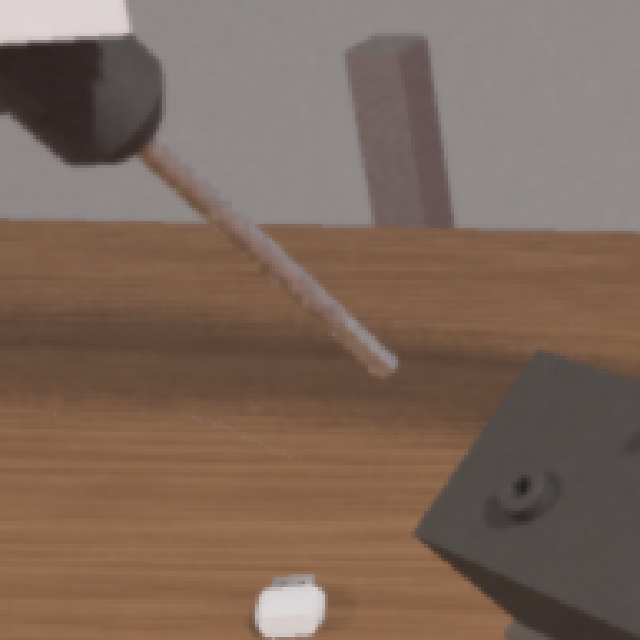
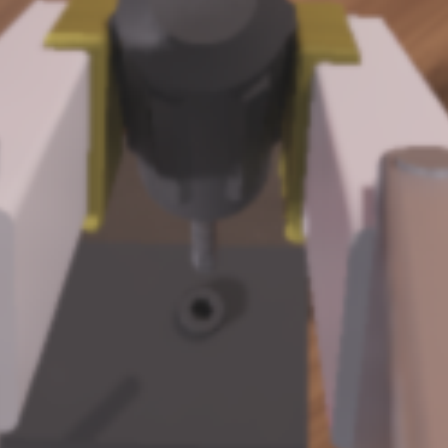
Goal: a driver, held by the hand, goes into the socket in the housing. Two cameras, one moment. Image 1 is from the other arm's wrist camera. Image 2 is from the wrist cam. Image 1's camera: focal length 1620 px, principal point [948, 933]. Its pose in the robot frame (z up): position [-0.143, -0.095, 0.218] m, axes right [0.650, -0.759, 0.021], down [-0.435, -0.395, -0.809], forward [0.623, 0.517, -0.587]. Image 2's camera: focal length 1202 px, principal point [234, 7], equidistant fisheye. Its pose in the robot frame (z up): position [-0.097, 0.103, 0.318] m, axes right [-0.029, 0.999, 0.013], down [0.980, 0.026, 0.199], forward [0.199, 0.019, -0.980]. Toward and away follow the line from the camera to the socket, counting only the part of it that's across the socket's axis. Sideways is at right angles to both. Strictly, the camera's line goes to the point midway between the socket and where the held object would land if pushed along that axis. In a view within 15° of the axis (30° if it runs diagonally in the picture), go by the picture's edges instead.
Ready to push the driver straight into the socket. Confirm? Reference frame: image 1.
Yes. It's lined up and straight, so slide it straight in.
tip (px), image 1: [387, 369]
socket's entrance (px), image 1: [518, 487]
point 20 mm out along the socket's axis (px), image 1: [427, 401]
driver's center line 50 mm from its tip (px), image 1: [66, 69]
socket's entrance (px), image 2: [202, 308]
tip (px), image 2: [205, 263]
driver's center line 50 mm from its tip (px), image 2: [204, 140]
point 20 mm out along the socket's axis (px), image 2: [203, 278]
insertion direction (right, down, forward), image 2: [-0.03, 0.46, 0.89]
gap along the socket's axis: 27 mm
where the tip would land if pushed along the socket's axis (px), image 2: [204, 306]
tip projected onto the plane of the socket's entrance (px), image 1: [515, 489]
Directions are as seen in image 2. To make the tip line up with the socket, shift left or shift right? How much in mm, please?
0 mm
